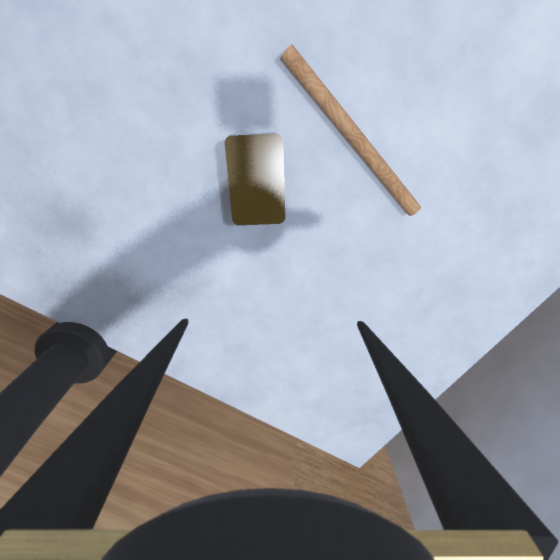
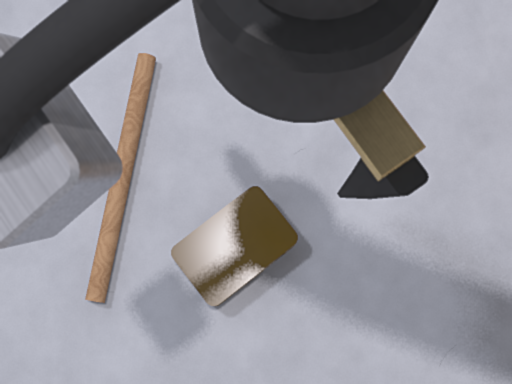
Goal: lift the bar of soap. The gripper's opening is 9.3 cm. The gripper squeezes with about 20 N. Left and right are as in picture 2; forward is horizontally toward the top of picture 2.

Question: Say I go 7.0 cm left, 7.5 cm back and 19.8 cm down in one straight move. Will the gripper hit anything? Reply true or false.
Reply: false
